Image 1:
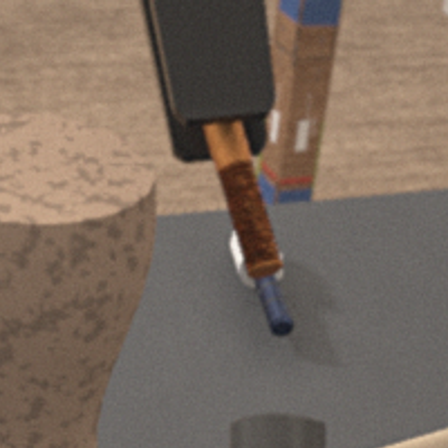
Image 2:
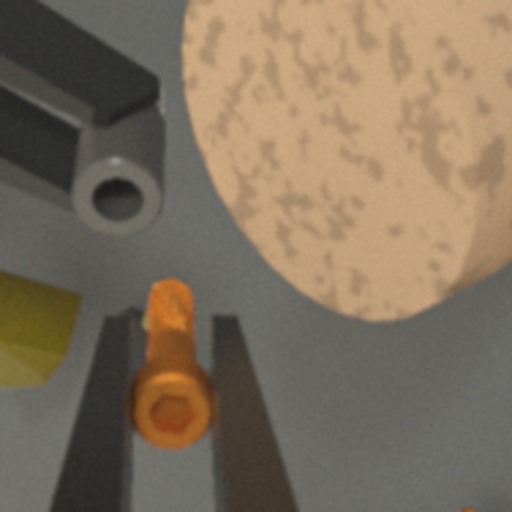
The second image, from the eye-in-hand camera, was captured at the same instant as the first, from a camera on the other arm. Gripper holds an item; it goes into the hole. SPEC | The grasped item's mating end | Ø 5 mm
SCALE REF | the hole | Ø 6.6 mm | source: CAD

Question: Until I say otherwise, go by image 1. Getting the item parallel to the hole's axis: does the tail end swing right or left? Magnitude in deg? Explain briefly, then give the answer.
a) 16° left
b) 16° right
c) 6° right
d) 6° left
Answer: Tip at (265, 271)
20 mm back along its center line: (222, 127)
If it were straight, that would be at (265, 122)
The difference has a component of 42.7 px left
At about 7.7 px/mm, that's 42.7 / 7.7 = 5.5 mm
Its tail end leans asin(5.5 / 20) = 16° that way, so its tip points right
Answer: b

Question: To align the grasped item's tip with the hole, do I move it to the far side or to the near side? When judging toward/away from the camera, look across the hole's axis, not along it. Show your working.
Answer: Image 1: tip at (265, 271), hole at (277, 423)
Image 2: tip at (171, 299), hole at (117, 200)
Let g be the gap along the axis, d the offset away from image 1's camera, and s the offset to the right in image 1
s ≈ -1.5 mm
In image 1 it looks 19.3 mm out along the axis: 0.98 g - 0.21 d = 19.3
In image 2 it looks 6.9 mm across the axis (right is positive): 1.0 d = 6.9
Solving: g = 21.2 mm, d = 6.9 mm
Answer: Near side
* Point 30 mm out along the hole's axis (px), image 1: (277, 182)
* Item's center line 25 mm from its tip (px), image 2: (172, 396)
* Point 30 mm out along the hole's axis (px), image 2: (105, 354)
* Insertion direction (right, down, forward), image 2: [0.02, -0.66, 0.75]
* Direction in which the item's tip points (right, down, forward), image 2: [0.00, -0.43, 0.91]
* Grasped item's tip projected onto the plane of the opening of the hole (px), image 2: (173, 194)
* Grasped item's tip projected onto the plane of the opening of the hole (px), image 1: (265, 435)

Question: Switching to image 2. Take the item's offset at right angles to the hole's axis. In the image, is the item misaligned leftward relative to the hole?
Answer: No

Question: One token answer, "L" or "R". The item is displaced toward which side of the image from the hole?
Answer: R
